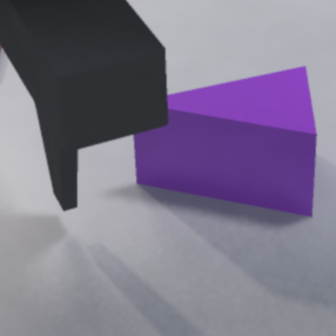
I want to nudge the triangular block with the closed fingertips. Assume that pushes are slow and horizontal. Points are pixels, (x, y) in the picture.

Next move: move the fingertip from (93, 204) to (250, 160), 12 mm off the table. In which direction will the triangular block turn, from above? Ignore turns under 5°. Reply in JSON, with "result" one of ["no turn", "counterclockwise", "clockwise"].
{"result": "clockwise"}
